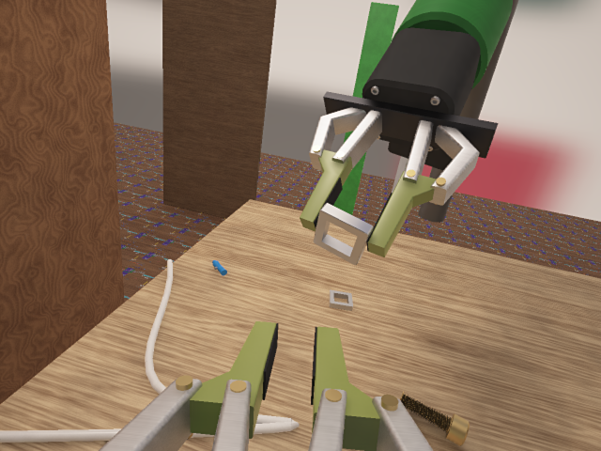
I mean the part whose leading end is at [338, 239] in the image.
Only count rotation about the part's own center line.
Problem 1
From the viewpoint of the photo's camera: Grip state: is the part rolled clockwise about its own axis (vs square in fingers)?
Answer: yes

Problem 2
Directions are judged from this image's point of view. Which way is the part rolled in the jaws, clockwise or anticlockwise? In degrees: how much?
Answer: clockwise, 11 degrees

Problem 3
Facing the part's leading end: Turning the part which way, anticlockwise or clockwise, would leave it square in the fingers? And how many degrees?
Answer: anticlockwise, 11 degrees

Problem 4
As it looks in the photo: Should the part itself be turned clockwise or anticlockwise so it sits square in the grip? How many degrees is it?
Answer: anticlockwise, 11 degrees

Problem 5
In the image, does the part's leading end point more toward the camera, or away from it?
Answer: toward
